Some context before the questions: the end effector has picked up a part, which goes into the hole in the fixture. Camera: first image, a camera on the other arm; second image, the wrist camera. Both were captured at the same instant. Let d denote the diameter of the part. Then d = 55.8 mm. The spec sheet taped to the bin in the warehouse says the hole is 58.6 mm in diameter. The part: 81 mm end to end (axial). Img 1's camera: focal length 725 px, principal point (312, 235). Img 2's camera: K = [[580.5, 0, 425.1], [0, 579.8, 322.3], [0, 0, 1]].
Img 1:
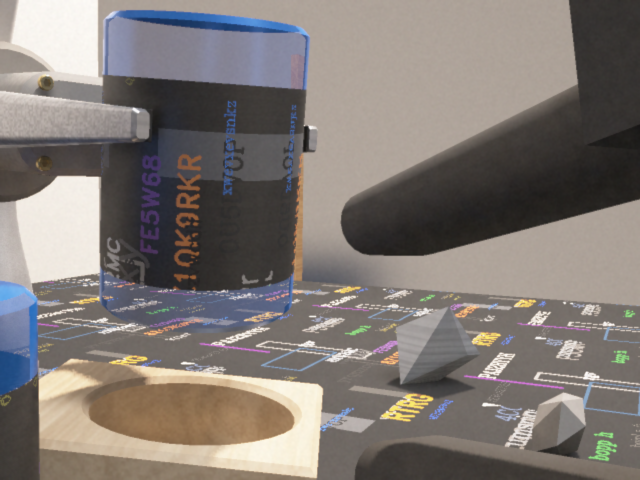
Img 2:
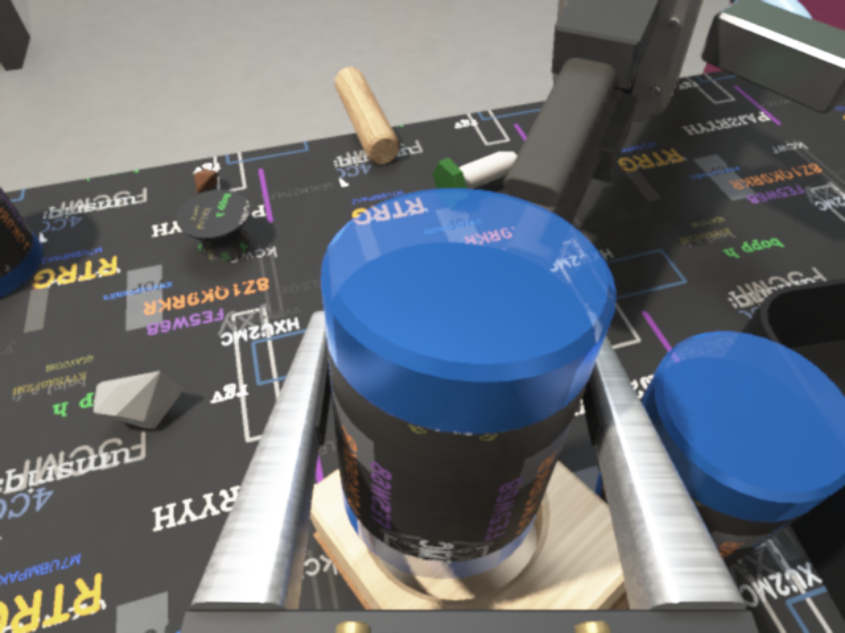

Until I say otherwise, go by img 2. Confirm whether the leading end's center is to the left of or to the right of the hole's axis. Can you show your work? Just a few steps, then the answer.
Leading end at (439, 483), hole at (453, 503)
Gap along the axis ≈ 28.3 mm
Pushed straight in, it lands at (443, 523)
Its miss has a component of 11.6 px left
Scale that way ≈ 3.07 px/mm
Offset = 11.6 / 3.07 = 3.8 mm
Answer: Left
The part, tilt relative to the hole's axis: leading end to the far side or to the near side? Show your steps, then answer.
If it were straight, the part would be seen about 27° from end-on
It's seen about 31° from end-on
Its back end leans 31 - 27 = 4° to the far side, so its leading end points to the near side
Answer: Near side
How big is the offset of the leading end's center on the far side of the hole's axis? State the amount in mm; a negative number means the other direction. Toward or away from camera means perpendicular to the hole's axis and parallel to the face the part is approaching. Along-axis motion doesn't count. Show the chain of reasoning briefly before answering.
Img 2: leading end at (439, 483), hole at (453, 503)
Img 1: leading end at (197, 304), hole at (194, 405)
Let g be the gap along the axis, d the offset away from img 2's camera, and s the offset to the right in img 2
s ≈ -3.8 mm
In img 2 it looks 5.7 mm out along the axis: 0.42 g + 0.91 d + 0.02 s = 5.7
In img 1 it looks 29.2 mm out along the axis: 0.95 g - 0.22 d - 0.21 s = 29.2
Solving: g = 28.3 mm, d = -6.7 mm
Answer: -6.7
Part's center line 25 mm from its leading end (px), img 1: (200, 221)
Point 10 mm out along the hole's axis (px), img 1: (197, 371)
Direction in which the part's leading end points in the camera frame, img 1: [-0.07, 0.98, 0.19]
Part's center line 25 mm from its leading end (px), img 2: (446, 432)
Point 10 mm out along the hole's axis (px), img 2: (452, 489)
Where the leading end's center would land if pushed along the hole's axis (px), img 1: (189, 397)
